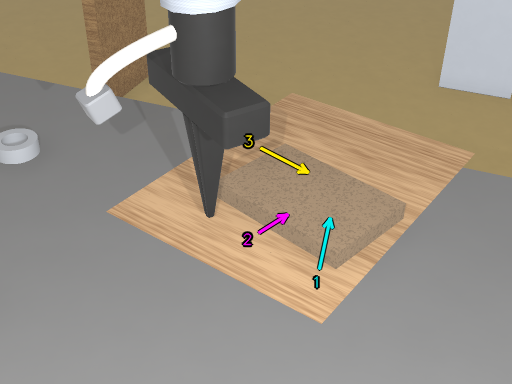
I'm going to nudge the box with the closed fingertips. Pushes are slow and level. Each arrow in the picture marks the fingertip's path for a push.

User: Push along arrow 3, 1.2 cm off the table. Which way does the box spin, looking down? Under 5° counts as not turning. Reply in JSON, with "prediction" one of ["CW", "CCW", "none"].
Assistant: {"prediction": "CW"}
